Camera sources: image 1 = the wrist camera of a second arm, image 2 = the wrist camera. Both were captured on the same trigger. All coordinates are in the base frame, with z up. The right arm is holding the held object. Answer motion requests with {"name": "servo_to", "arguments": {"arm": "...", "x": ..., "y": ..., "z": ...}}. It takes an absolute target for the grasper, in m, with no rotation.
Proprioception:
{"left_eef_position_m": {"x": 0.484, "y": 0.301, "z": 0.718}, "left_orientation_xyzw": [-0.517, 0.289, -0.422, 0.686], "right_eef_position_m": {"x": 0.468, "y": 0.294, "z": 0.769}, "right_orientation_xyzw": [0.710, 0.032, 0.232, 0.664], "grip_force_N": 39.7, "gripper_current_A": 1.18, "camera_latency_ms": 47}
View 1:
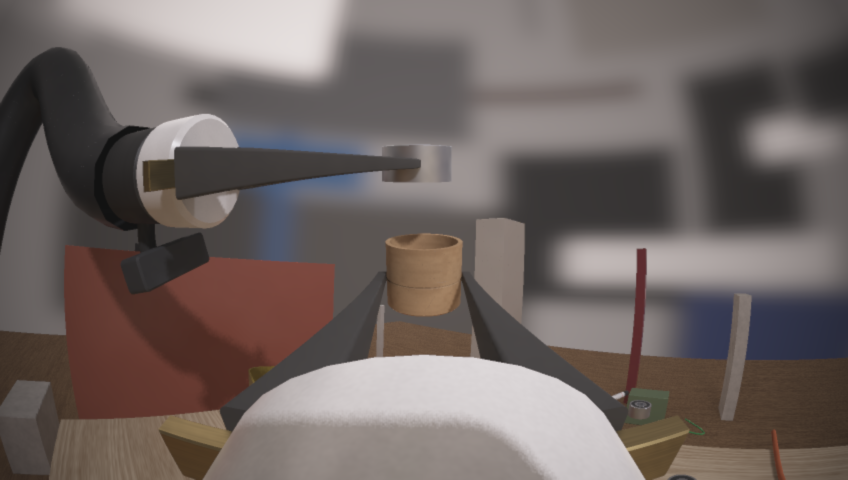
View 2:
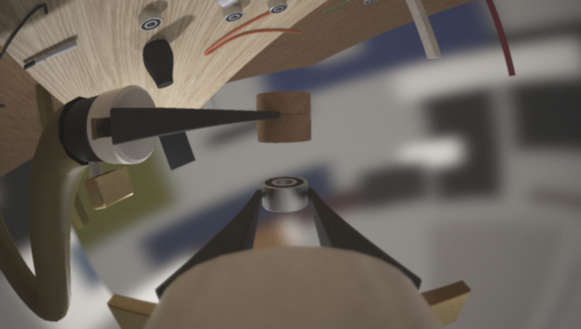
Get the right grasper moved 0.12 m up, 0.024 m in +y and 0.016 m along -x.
{"name": "servo_to", "arguments": {"arm": "right", "x": 0.452, "y": 0.318, "z": 0.889}}
